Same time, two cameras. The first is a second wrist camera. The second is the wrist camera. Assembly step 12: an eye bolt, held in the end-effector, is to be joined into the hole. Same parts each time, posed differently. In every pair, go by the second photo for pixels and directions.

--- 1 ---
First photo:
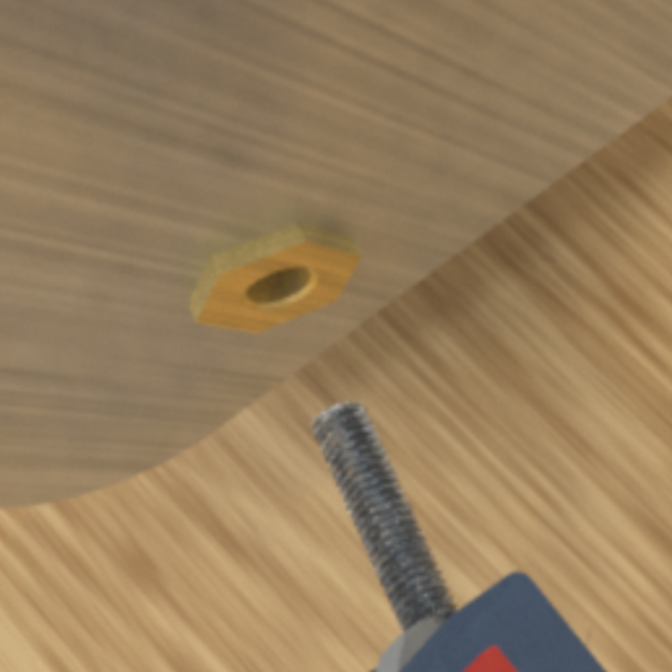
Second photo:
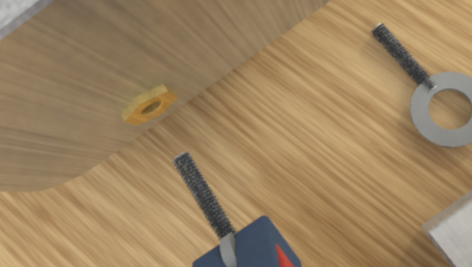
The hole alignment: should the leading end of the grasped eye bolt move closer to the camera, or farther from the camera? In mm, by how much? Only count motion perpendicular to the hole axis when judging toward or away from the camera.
0.0 mm

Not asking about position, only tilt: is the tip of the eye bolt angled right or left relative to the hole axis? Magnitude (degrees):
0 degrees

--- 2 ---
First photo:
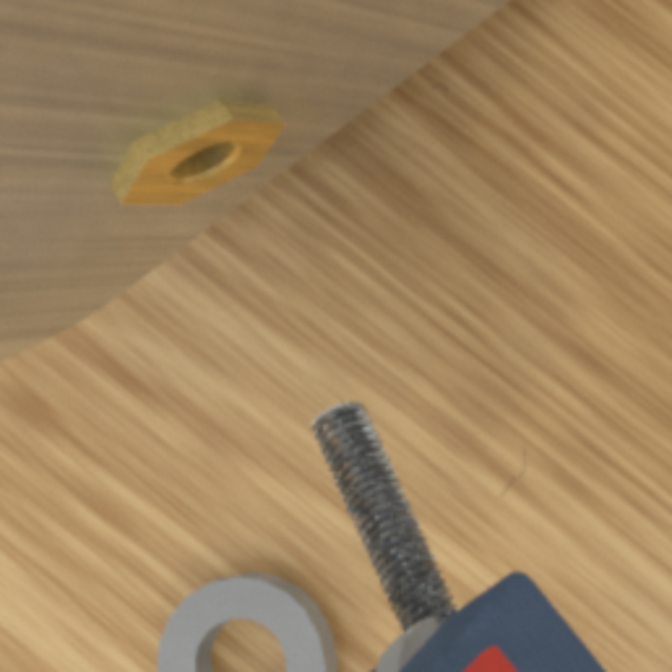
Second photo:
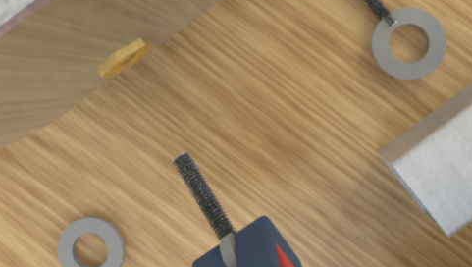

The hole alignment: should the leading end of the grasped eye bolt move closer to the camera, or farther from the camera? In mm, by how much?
0.6 mm closer

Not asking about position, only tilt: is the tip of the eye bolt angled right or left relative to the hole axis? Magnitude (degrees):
3 degrees right

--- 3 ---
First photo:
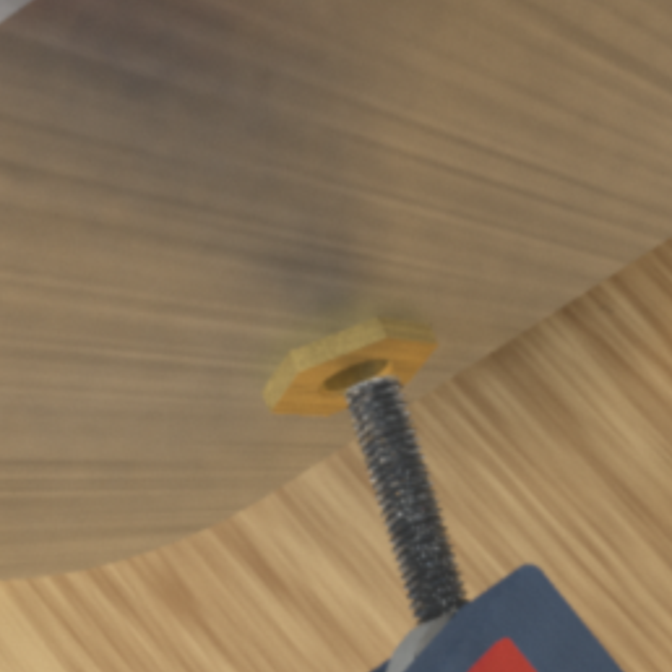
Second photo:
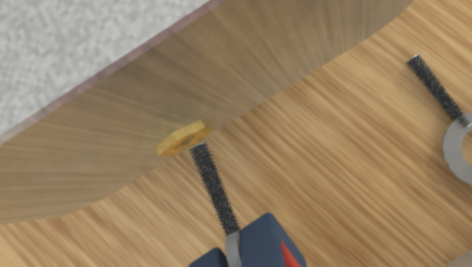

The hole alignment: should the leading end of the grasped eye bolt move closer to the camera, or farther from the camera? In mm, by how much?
2.2 mm farther

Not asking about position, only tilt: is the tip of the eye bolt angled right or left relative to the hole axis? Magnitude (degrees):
6 degrees right

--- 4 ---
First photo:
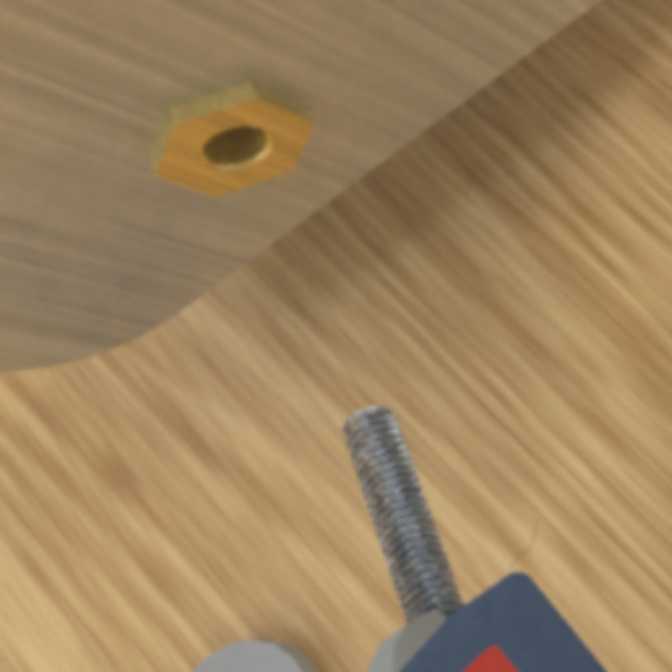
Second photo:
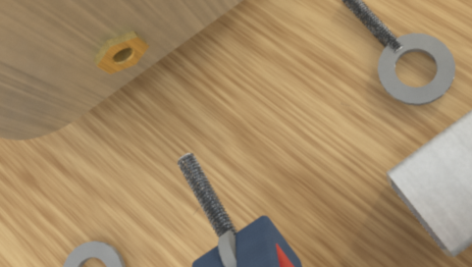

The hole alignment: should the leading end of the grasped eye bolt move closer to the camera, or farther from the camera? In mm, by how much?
3.0 mm closer

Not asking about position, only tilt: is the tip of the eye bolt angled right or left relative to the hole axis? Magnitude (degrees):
1 degree right

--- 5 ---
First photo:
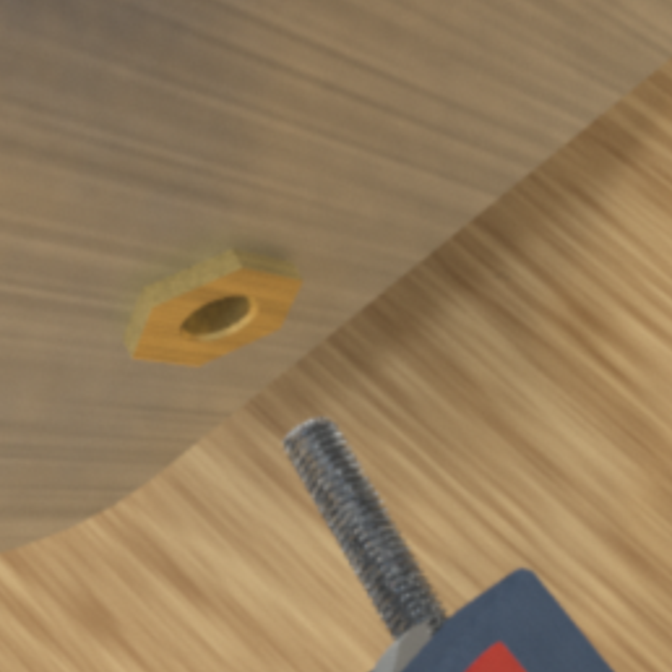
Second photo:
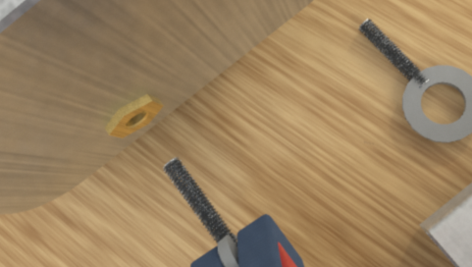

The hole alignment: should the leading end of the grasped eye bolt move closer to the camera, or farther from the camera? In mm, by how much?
3.1 mm closer

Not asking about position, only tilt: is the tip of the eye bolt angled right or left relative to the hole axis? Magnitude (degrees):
2 degrees left
